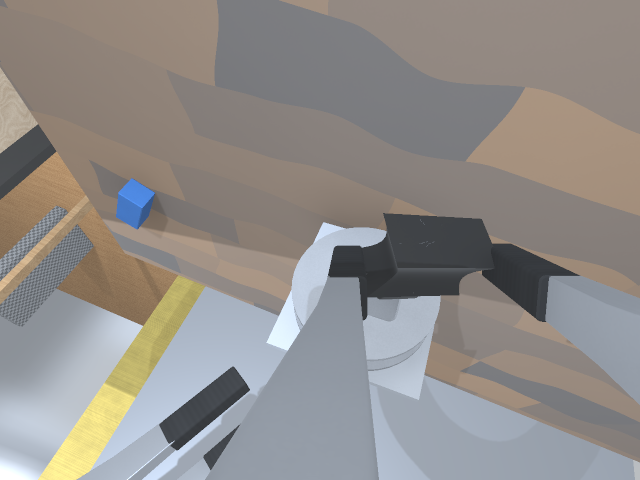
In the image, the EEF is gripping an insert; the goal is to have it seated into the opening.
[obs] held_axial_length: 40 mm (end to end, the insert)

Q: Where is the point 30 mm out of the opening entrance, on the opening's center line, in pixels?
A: [382, 268]
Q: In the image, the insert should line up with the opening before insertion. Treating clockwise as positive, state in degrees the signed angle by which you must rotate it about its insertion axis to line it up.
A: +30°
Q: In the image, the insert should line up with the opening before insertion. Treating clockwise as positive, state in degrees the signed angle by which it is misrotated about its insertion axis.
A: -30°
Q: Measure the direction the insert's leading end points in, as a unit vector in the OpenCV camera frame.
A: [-0.29, 0.50, 0.81]
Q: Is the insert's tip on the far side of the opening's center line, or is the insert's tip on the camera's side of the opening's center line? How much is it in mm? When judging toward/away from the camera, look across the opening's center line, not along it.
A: 6 mm to the camera's side
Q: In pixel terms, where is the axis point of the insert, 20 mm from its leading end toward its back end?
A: [414, 266]
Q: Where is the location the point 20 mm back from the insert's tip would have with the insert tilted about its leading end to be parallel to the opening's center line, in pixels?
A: [397, 262]
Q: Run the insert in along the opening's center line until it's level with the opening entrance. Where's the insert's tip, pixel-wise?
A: [382, 313]
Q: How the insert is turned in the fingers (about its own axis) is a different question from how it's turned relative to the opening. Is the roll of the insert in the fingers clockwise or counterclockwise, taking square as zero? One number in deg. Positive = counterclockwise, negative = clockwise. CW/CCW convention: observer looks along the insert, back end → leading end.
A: 10
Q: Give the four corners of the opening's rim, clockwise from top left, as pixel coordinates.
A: [358, 279], [401, 293], [393, 321], [348, 306]
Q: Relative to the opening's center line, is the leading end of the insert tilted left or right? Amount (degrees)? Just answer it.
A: 18° left
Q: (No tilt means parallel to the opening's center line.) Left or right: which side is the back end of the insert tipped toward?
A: Right
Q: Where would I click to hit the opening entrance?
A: [375, 300]
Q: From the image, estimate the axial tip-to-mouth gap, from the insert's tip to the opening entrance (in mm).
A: 27
